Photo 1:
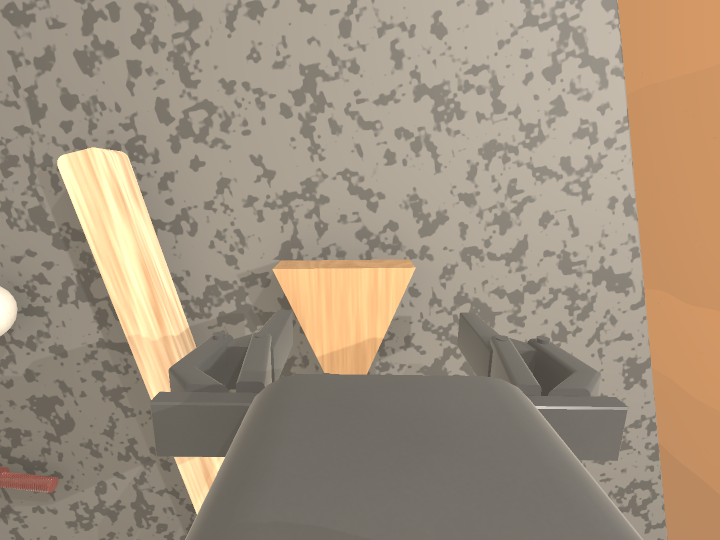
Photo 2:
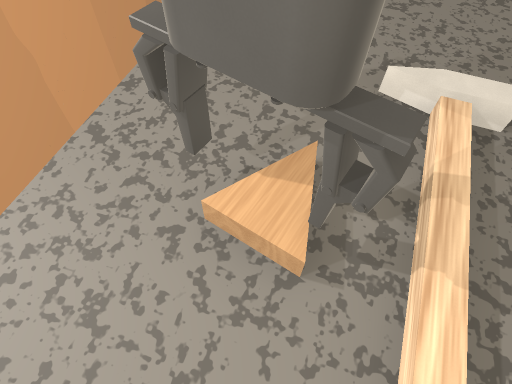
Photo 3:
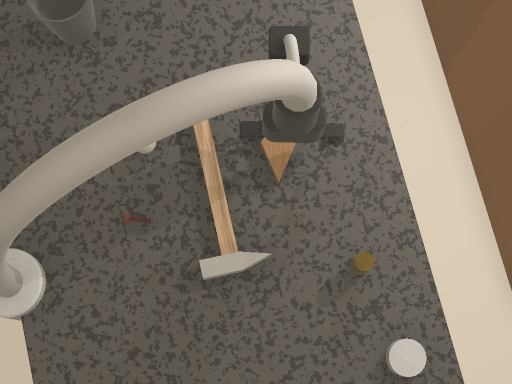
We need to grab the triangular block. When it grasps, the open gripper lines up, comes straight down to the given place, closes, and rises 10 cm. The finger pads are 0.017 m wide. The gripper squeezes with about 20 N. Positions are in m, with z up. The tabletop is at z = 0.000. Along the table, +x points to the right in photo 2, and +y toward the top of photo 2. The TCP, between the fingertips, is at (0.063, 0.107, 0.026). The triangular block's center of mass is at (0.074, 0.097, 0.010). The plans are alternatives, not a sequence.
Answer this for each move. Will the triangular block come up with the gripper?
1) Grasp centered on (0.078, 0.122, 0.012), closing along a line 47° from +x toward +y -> No
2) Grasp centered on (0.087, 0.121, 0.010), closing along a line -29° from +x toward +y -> Yes
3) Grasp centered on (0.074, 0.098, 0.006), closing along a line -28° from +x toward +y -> Yes
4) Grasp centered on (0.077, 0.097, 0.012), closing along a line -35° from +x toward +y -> Yes
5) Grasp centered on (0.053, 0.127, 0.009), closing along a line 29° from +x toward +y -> No
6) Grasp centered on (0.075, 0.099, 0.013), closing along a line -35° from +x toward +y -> Yes
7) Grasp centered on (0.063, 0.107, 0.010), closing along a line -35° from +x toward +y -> No
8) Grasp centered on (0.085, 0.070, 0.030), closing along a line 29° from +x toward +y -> No
